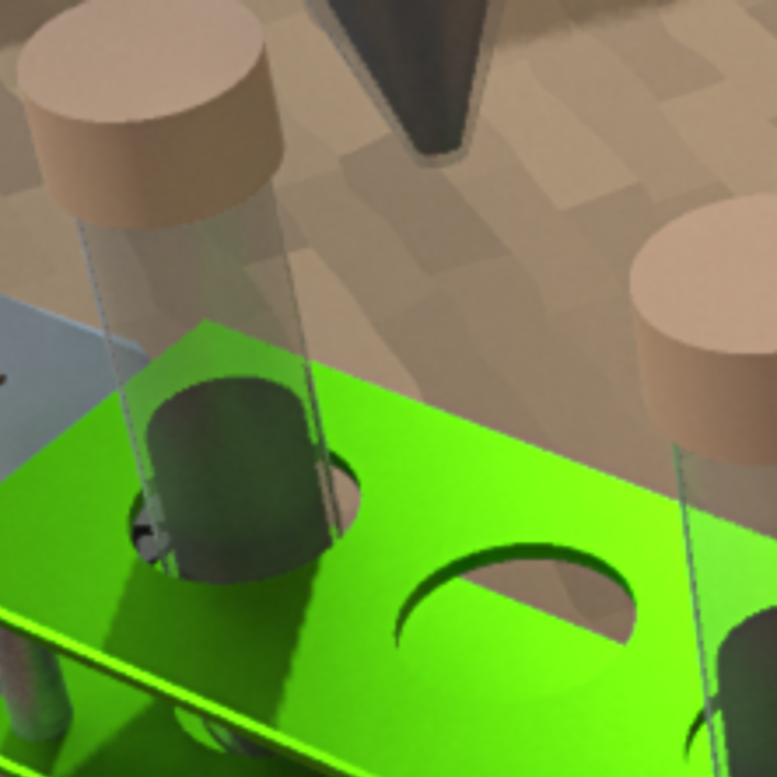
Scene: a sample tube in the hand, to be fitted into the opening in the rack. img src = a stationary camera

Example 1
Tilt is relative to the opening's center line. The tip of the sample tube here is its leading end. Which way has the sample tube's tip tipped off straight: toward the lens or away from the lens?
Toward the lens, by 12°.
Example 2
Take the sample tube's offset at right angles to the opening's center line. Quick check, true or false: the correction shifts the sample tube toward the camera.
False
